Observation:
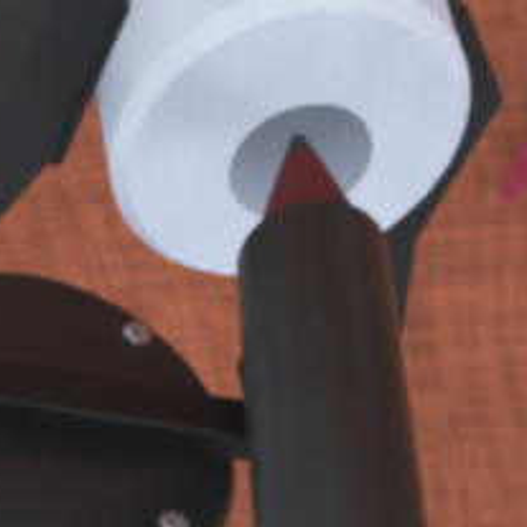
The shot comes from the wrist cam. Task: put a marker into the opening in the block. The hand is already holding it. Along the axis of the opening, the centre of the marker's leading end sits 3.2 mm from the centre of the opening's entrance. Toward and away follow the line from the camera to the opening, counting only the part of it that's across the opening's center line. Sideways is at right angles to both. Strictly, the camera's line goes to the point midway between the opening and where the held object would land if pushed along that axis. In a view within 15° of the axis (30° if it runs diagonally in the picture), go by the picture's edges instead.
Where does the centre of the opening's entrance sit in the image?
(300, 163)

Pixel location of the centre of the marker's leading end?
(298, 139)

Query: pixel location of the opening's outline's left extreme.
(230, 188)

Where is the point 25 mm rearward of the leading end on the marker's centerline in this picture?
(314, 291)

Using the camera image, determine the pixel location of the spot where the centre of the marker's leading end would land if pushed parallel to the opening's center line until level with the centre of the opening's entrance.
(293, 119)

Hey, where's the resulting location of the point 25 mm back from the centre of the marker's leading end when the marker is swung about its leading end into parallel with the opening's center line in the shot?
(340, 309)

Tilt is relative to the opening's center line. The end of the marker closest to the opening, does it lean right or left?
It leans right.

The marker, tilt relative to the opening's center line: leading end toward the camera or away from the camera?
Away

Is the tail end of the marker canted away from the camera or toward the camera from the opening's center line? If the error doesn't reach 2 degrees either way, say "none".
Toward

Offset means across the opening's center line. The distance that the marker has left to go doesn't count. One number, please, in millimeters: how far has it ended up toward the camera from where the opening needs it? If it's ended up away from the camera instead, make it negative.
+7 mm
